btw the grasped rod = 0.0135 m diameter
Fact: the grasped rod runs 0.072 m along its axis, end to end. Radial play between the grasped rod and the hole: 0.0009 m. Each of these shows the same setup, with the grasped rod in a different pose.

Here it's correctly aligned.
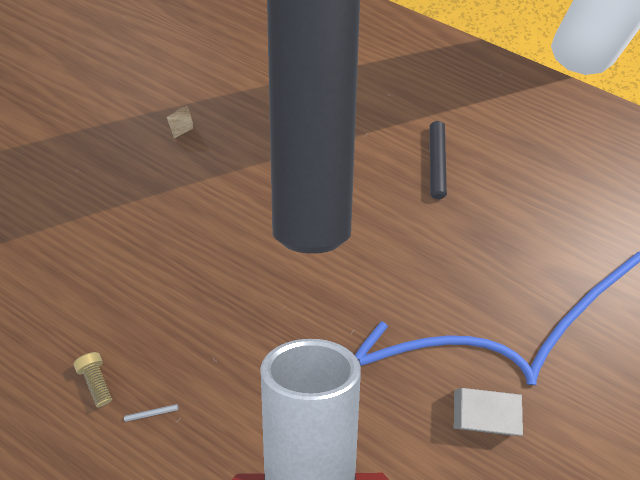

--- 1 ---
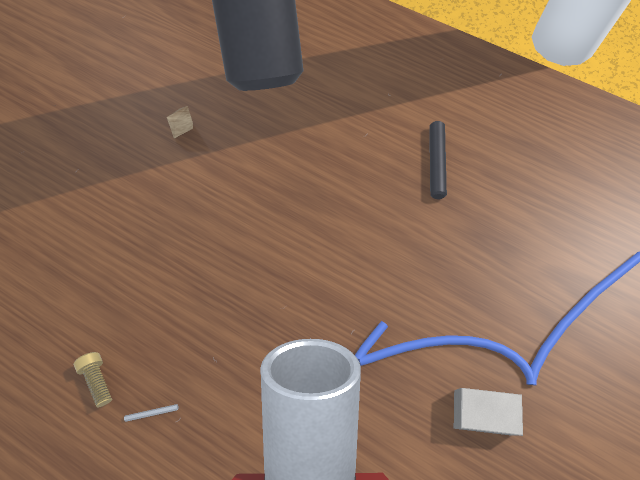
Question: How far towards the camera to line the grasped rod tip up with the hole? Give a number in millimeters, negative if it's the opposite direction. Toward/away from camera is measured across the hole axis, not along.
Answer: 11.7
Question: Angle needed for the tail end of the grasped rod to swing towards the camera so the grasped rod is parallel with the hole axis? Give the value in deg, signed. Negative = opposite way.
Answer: -1
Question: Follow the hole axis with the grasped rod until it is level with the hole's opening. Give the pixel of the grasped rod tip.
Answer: (272, 332)

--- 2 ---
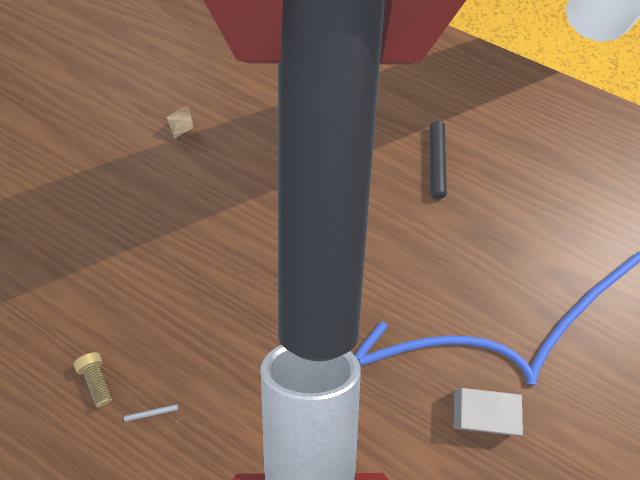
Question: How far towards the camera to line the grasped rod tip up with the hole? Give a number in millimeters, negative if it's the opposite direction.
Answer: -8.1
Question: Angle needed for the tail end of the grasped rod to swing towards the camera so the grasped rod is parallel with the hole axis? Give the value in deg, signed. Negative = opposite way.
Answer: -2
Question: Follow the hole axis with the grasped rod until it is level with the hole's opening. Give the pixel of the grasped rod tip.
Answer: (317, 392)

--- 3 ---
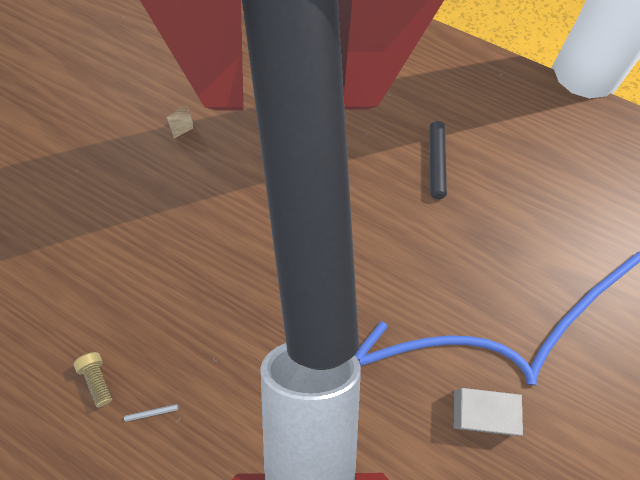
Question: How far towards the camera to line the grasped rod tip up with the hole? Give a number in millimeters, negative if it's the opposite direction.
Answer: -0.6
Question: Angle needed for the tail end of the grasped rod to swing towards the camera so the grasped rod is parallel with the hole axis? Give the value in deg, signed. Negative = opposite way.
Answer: -1
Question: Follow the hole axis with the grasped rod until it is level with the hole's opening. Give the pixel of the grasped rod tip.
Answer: (323, 367)

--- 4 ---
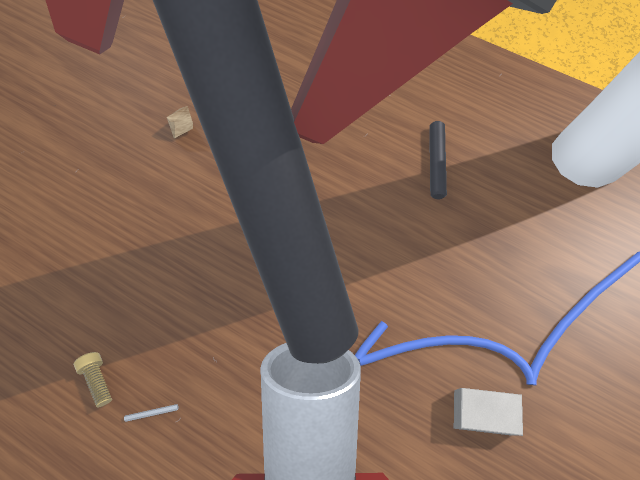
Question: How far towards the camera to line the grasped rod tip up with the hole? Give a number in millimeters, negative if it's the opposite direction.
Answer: 0.1
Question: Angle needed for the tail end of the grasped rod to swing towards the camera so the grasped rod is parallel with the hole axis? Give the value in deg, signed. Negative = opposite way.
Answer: -5
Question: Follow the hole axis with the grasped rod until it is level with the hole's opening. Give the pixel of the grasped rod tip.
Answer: (325, 364)

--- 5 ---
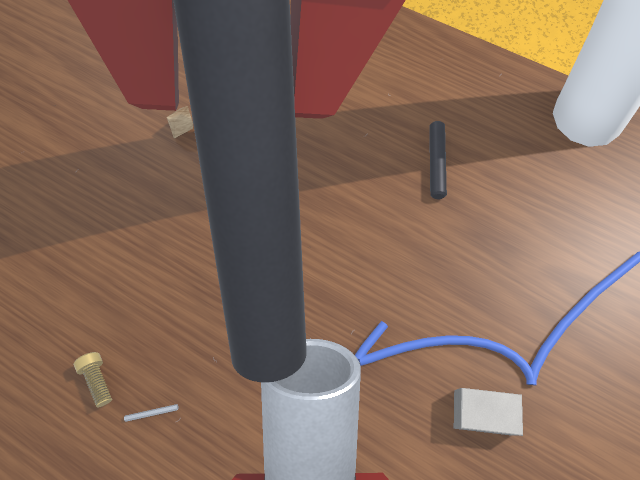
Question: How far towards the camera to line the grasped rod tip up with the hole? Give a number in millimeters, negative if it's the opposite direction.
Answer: -3.2
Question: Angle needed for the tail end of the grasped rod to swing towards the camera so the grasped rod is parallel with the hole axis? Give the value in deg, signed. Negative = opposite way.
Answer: -11
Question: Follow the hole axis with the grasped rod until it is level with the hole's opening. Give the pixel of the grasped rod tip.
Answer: (270, 376)

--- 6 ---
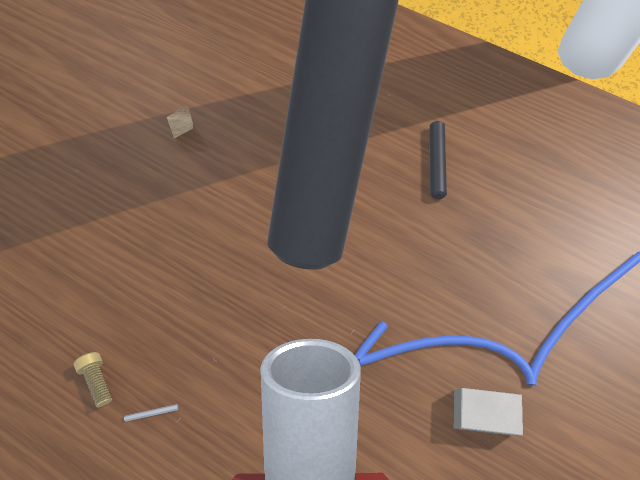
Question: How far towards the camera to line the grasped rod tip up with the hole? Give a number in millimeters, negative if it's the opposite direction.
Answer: 1.6
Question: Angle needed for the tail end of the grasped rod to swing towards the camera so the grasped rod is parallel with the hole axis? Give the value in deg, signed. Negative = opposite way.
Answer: 0
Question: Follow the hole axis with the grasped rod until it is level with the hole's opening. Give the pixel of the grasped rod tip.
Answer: (303, 360)

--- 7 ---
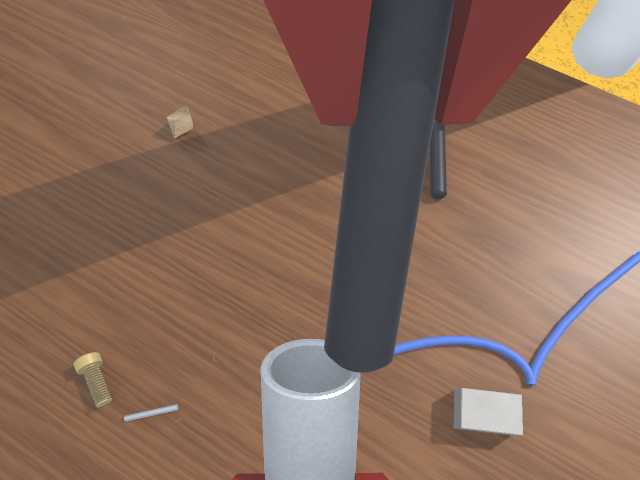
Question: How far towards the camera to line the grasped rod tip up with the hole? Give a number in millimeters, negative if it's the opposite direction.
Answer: 2.2
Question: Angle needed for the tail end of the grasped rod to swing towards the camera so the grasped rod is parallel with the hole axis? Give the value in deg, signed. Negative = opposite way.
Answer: 2
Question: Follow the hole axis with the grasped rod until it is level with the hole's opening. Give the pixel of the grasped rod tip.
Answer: (357, 360)
